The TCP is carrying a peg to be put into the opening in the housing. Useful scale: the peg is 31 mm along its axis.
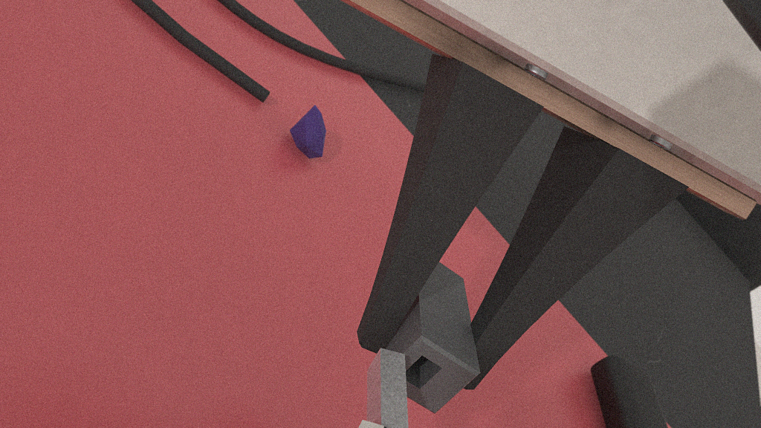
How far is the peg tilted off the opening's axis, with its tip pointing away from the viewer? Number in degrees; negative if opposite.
-9
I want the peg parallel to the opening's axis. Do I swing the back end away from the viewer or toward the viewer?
toward
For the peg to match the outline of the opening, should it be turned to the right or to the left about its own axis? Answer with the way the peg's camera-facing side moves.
right
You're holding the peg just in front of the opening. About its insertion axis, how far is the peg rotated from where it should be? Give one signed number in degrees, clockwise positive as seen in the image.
-16°
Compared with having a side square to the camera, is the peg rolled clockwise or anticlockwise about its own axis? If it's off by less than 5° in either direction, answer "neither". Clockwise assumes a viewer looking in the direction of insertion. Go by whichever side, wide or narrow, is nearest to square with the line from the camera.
clockwise
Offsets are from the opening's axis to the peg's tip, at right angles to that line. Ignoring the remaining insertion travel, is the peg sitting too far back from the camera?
No.
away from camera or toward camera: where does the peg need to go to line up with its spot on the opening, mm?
away from camera, 6.2 mm
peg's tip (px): (385, 362)
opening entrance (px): (420, 372)
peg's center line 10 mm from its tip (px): (386, 397)
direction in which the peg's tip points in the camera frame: [-0.02, -0.60, 0.80]
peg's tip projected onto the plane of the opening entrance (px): (385, 353)
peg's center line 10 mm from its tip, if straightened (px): (385, 392)
